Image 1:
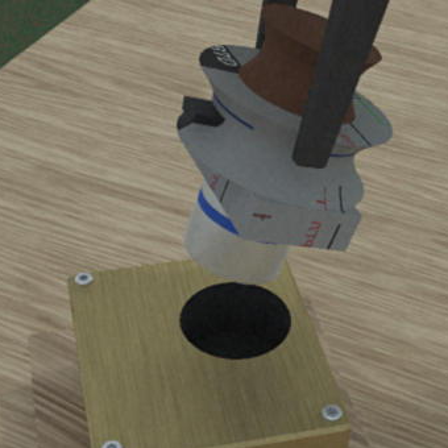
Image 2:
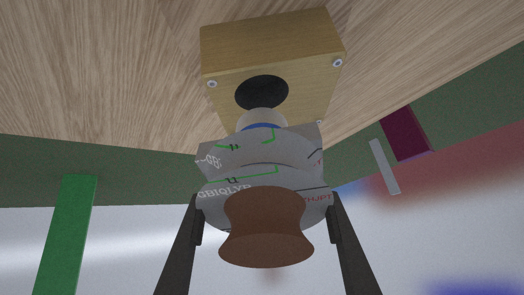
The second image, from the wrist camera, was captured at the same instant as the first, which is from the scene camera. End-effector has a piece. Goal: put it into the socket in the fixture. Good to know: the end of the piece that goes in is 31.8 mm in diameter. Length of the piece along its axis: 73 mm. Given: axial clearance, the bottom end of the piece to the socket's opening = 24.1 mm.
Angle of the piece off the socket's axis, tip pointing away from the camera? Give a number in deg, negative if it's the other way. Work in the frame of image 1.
-10
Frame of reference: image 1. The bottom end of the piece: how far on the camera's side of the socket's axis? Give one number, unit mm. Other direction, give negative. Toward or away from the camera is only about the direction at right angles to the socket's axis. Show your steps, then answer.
Image 1: tip at (230, 255), socket at (235, 319)
Image 2: tip at (262, 127), socket at (261, 95)
Let g be the gap along the axis, d the offset away from image 1's camera, and s the offset to the right in image 1
s ≈ -1.8 mm
In image 1 it looks 19.6 mm out along the axis: 0.72 g + 0.69 d = 19.6
In image 2 it looks -3.6 mm across the axis (right is positive): -0.96 d + 0.28 s = -3.6
Solving: g = 24.1 mm, d = 3.2 mm
So: -3.2
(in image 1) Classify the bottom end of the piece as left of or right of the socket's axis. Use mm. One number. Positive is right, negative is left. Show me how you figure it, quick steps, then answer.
Tip at (230, 255), socket at (235, 319)
Gap along the axis ≈ 24.1 mm
Pushed straight in, it lands at (229, 312)
Its miss has a component of 5.7 px left
Scale that way ≈ 3.08 px/mm
Offset = 5.7 / 3.08 = 1.9 mm
So: -1.9
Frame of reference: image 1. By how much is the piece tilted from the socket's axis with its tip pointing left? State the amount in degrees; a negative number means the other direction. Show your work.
Tip at (230, 255)
50 mm back along its center line: (290, 109)
If it were straight, that would be at (233, 114)
The difference has a component of 58.1 px right
At about 3.61 px/mm, that's 58.1 / 3.61 = 16.1 mm
Its rear end leans asin(16.1 / 50) = 19° that way, so its tip points left
So: 19
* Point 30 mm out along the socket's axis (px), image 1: (237, 247)
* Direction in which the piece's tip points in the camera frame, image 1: [-0.35, 0.78, 0.52]
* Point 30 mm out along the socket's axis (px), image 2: (269, 134)
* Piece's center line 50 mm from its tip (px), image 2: (264, 198)
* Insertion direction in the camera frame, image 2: [-0.15, -0.89, 0.42]
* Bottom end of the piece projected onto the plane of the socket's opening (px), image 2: (256, 97)
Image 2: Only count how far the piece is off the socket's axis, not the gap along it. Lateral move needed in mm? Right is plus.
3.6 mm
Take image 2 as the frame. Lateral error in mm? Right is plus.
-3.6 mm
